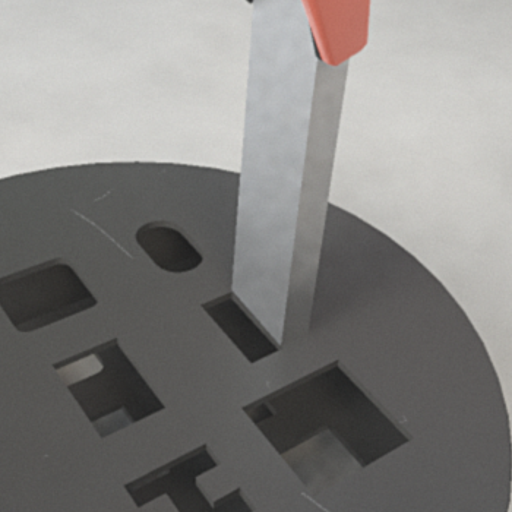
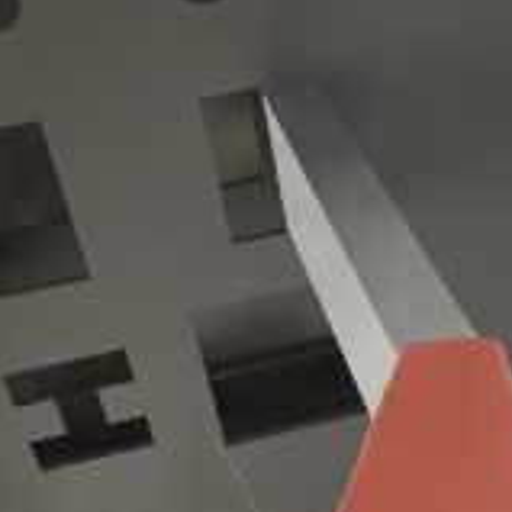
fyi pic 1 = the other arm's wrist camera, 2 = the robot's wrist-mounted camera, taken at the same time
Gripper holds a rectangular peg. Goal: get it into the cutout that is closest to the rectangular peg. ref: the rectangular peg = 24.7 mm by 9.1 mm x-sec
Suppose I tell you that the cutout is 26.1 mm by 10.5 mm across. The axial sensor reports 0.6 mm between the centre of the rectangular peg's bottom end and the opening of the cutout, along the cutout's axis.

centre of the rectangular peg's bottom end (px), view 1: [269, 311]
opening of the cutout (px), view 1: [241, 326]
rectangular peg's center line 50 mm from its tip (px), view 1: [284, 170]
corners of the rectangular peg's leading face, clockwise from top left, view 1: [231, 289], [258, 278], [307, 333], [280, 345]
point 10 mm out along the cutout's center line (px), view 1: [242, 300]
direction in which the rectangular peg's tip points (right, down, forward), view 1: [-0.11, 0.77, 0.63]
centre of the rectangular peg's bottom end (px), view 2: [301, 157]
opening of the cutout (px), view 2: [246, 169]
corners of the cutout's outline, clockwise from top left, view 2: [198, 98], [261, 86], [289, 233], [232, 244]
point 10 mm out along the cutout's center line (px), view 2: [255, 190]
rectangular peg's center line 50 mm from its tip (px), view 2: [372, 294]
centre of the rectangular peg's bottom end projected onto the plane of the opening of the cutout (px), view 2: [300, 156]
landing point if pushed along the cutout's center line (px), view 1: [269, 312]

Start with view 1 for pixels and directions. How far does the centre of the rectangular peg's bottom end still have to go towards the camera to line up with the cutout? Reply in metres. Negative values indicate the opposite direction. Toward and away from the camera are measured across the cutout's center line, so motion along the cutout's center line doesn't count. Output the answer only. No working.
0.006

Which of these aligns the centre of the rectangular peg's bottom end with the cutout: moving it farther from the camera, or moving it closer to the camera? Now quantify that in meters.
closer, 0.006 m

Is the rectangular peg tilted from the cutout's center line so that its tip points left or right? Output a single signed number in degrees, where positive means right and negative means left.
-1

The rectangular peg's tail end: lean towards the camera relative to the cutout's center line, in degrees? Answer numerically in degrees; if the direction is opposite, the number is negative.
2

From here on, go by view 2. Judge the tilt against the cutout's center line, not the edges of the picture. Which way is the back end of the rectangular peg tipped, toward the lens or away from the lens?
Away from the lens

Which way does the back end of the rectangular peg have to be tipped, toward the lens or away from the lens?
Toward the lens
